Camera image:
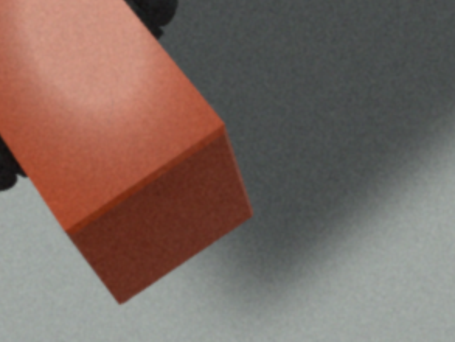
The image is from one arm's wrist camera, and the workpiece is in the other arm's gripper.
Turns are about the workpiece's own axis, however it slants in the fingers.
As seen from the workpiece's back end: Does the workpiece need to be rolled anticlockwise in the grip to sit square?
No
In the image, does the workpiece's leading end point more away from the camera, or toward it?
Toward
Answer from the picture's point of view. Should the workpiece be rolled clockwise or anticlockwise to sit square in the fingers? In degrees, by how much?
Anticlockwise, 17.1°
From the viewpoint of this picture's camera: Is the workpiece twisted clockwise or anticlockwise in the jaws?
Clockwise
